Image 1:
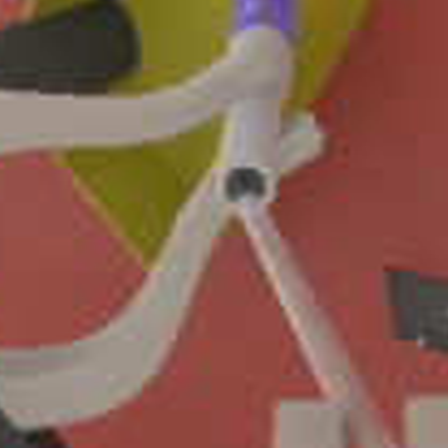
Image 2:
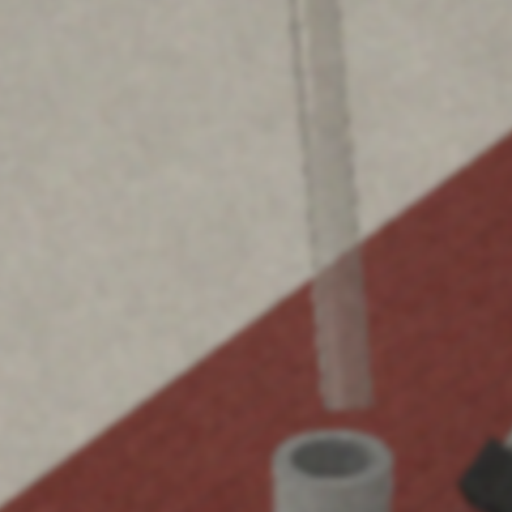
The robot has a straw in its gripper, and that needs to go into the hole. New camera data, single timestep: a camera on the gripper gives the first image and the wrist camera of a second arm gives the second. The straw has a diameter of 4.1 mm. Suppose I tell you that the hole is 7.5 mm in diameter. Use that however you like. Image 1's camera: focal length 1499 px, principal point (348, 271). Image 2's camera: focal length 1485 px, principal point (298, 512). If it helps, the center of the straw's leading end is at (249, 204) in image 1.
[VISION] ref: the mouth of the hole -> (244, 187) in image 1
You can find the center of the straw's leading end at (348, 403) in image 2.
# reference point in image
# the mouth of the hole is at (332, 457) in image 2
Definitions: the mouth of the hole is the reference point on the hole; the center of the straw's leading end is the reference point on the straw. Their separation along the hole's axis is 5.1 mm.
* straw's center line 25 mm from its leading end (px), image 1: (267, 240)
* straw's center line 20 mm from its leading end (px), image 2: (327, 164)
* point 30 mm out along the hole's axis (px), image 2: (329, 113)
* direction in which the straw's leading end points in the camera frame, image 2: [0.09, 0.95, 0.29]
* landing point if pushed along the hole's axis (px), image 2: (348, 456)
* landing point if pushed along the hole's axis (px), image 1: (250, 192)
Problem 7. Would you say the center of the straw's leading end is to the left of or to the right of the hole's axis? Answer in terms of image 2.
right
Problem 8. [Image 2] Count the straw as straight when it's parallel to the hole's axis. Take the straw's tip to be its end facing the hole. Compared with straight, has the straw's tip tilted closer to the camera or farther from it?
Closer to the camera.
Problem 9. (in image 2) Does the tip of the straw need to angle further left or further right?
Further left
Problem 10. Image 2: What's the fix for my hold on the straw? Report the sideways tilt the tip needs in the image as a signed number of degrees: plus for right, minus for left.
-4°
